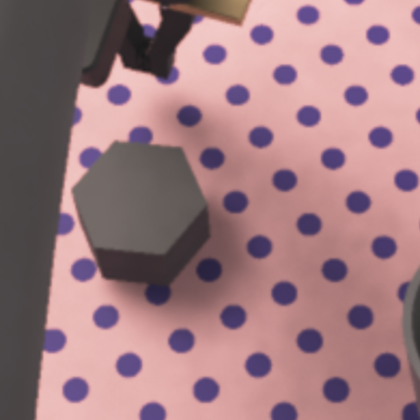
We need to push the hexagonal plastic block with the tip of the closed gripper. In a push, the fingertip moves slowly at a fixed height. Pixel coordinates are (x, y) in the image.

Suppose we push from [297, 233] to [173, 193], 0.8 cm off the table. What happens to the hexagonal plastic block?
It slides, and turns counterclockwise by about 30° (seen from above).
